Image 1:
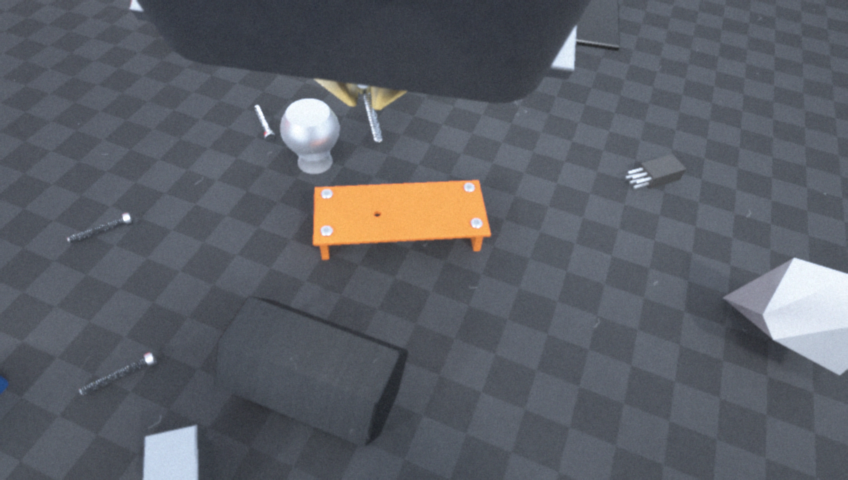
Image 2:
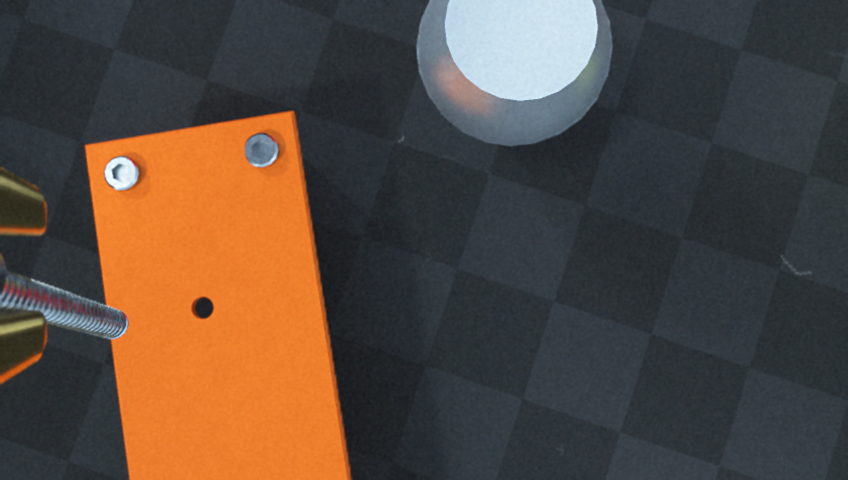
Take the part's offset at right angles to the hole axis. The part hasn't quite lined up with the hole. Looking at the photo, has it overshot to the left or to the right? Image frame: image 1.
It has overshot to the right.

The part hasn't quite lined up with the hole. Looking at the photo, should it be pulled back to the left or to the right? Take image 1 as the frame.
It should be pulled back to the left.

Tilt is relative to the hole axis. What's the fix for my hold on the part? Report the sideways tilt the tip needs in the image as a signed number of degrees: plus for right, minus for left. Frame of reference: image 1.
-9°

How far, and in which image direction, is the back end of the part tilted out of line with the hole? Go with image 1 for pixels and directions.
9° to the left

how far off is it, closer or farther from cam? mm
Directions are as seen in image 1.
farther, 3.3 mm

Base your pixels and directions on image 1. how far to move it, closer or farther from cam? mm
closer, 3.3 mm

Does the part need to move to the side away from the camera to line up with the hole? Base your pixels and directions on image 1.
No
